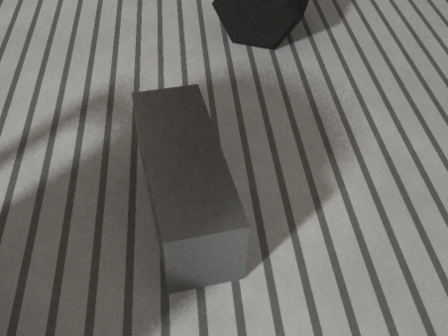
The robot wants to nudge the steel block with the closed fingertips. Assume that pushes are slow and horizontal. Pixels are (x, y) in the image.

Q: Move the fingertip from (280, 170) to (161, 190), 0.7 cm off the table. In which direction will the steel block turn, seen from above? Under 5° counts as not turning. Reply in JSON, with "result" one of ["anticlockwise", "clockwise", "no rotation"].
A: {"result": "anticlockwise"}
